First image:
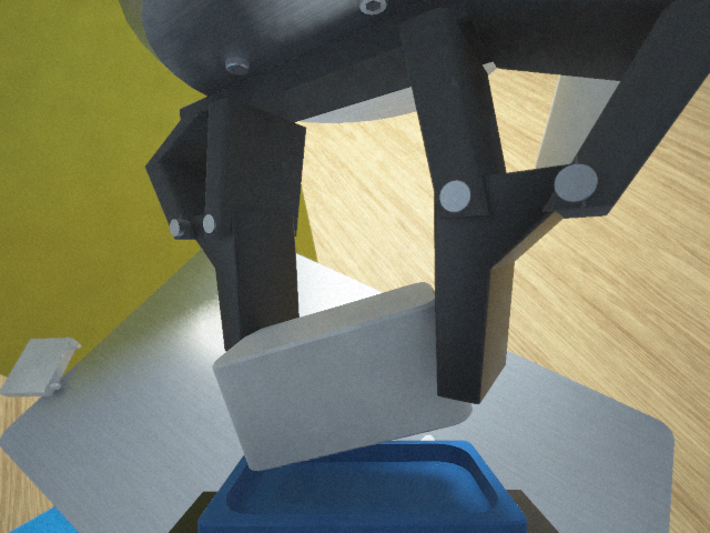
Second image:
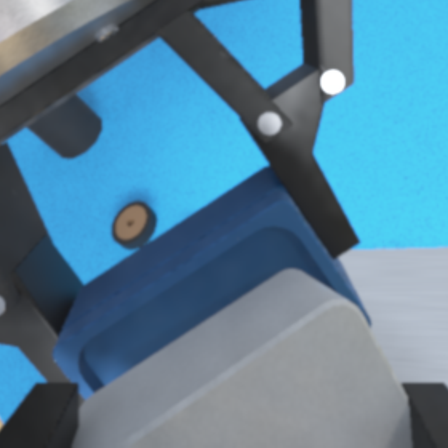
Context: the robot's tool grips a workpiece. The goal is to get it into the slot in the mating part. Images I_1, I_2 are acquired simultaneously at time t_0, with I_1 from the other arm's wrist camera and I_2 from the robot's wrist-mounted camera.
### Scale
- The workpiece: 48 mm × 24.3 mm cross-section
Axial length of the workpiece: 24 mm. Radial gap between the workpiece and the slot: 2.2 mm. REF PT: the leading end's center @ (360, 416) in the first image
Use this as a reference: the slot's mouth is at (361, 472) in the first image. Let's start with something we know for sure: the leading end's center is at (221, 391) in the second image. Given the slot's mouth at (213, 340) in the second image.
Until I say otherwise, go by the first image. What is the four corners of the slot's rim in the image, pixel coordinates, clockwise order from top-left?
(259, 445), (462, 443), (510, 513), (213, 514)

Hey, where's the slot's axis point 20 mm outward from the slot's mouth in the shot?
(359, 378)

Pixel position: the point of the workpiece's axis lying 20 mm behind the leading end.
(333, 334)

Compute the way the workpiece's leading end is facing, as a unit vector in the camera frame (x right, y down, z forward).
[0.31, 0.95, 0.09]

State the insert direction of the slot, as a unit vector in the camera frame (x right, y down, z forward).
[0.01, 1.00, -0.07]

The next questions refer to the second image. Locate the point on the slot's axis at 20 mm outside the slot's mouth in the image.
(214, 421)

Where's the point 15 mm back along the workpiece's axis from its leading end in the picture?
(239, 433)

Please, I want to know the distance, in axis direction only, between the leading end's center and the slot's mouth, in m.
0.0108 m

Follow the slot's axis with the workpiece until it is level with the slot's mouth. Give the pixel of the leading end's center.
(220, 350)

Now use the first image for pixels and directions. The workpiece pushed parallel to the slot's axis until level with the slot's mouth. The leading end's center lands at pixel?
(361, 466)

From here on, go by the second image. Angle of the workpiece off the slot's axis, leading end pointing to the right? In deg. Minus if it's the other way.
-9.2

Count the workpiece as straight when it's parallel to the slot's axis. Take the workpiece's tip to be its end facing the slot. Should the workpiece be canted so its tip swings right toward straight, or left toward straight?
Right

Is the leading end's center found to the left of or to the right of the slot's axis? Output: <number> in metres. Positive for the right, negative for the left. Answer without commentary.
0.0014

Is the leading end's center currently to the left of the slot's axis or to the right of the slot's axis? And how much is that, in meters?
right, 0.0014 m

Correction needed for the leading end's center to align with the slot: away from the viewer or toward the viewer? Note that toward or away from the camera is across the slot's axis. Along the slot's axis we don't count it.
toward

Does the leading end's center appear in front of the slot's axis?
no

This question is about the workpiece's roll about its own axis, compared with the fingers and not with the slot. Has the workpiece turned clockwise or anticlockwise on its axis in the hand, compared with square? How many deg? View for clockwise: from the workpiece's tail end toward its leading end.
anticlockwise, 28.4°

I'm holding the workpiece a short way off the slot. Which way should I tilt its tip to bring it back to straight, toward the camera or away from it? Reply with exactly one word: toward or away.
toward

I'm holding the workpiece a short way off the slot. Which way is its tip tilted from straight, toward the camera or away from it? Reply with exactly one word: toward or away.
away

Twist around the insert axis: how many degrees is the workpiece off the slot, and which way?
6.9°, clockwise

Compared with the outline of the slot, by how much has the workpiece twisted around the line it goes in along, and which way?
Clockwise, 6.9°.

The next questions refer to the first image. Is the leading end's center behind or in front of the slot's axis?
behind

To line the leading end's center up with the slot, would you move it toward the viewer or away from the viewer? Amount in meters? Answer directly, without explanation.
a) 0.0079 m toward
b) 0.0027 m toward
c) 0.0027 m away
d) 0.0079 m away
b
